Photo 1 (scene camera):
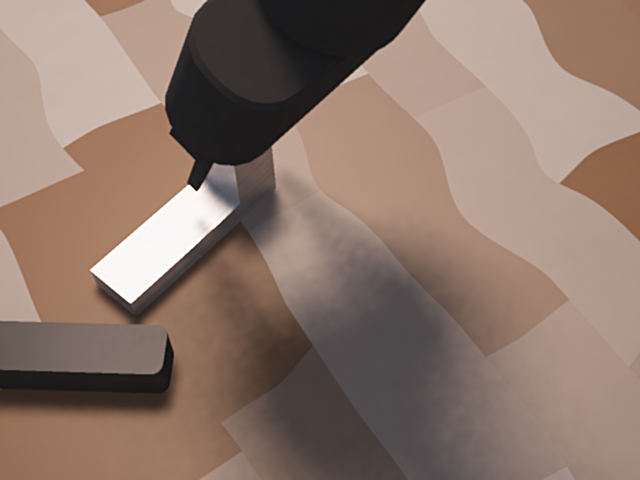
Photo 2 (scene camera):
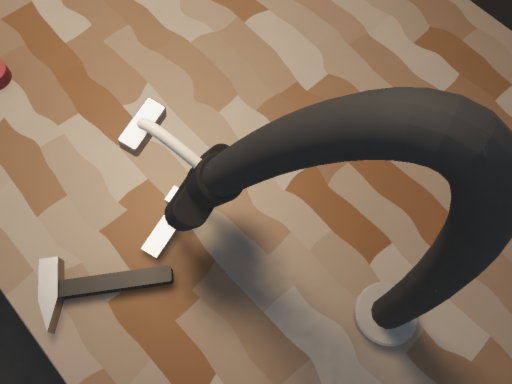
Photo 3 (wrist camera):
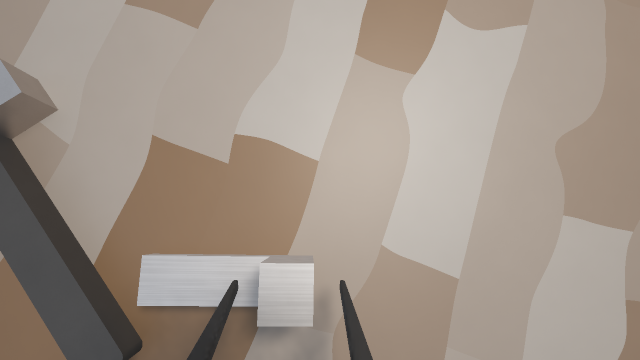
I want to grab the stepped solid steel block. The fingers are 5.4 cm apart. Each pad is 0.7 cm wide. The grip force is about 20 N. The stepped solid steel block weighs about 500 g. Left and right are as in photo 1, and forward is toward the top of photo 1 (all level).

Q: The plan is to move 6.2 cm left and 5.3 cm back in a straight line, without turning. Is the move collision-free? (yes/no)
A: no
